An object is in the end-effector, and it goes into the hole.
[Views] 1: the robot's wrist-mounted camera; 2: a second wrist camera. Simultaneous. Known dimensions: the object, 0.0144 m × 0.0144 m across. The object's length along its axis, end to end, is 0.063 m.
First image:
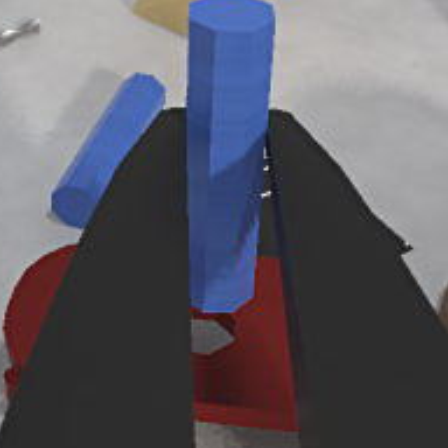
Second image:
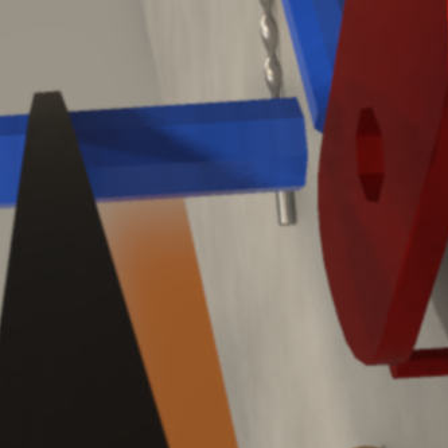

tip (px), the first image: [216, 287]
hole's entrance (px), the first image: [198, 326]
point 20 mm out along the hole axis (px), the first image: [201, 257]
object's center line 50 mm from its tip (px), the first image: [228, 76]
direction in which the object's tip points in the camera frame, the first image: [-0.05, 0.84, 0.54]
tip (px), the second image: [297, 144]
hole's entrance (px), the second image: [369, 154]
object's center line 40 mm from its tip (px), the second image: [50, 159]
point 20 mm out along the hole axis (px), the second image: [246, 162]
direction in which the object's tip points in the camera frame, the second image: [1.00, -0.06, -0.03]
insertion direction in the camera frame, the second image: [1.00, -0.06, -0.02]
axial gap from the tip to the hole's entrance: 12.0 mm
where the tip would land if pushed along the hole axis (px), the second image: [372, 139]
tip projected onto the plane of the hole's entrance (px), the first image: [214, 328]
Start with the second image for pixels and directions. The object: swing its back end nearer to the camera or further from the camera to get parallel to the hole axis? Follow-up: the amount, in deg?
nearer, 1°
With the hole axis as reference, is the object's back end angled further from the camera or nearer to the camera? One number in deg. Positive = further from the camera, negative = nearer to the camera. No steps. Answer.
+1
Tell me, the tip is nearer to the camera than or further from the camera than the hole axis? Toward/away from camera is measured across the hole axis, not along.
nearer
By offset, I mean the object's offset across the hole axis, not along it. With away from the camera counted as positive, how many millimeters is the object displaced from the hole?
-2.3 mm
